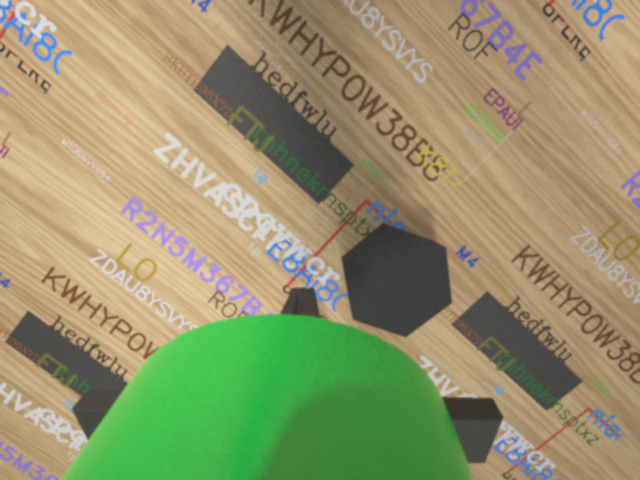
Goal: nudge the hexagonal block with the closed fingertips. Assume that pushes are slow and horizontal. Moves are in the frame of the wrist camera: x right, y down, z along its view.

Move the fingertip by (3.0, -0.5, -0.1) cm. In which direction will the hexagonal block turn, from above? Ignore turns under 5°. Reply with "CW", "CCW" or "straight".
straight

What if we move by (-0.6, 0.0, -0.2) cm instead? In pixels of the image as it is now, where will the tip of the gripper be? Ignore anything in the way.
(290, 294)

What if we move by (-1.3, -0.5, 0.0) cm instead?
(274, 282)

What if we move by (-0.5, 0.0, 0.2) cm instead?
(293, 292)
